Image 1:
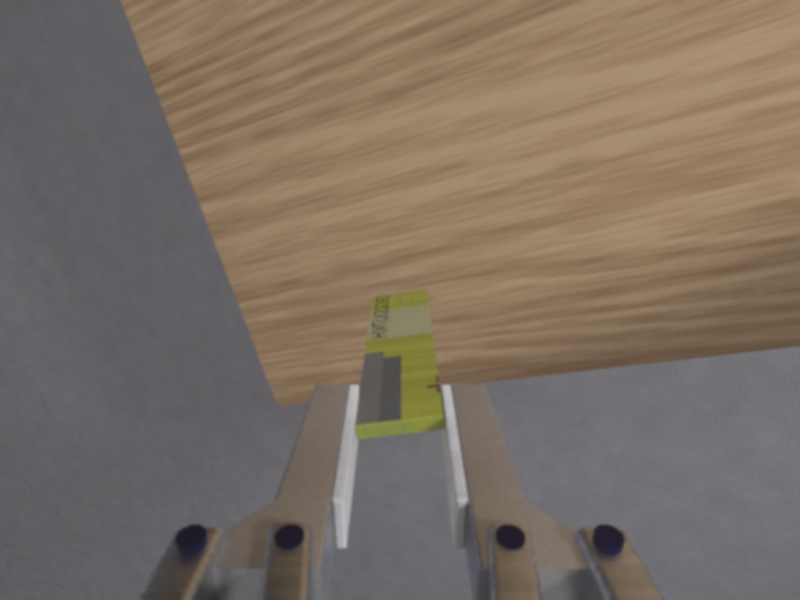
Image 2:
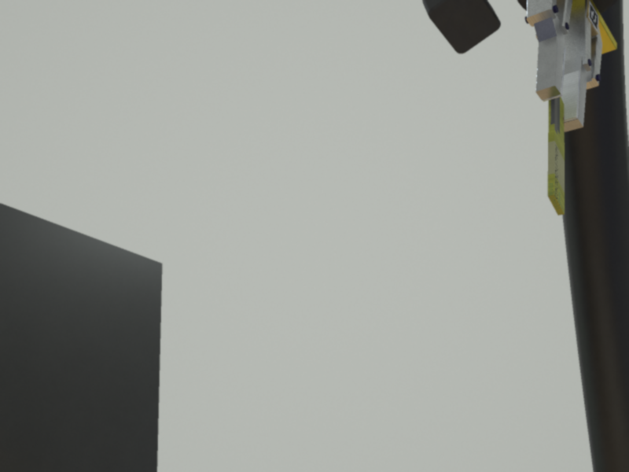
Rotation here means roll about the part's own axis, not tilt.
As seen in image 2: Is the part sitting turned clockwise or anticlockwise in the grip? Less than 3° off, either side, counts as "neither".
Clockwise
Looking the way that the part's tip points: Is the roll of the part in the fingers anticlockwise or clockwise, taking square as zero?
Anticlockwise
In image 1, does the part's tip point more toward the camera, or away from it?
Away
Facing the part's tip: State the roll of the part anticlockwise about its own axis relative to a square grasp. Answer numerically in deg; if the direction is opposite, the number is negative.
-8
